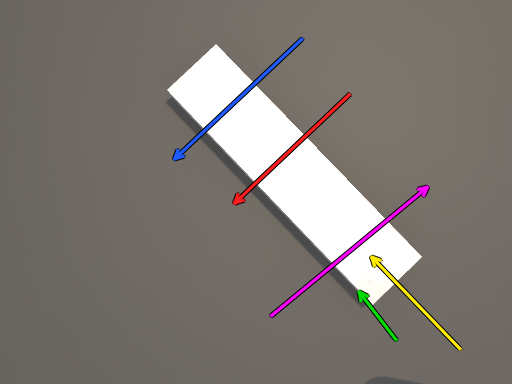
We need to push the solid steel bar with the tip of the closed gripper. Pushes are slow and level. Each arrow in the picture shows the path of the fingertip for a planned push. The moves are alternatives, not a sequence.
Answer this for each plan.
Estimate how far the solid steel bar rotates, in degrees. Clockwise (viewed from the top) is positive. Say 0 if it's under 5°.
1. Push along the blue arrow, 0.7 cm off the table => -40
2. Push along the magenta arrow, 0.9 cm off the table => -42
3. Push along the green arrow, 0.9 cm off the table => 0
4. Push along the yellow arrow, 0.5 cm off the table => 0
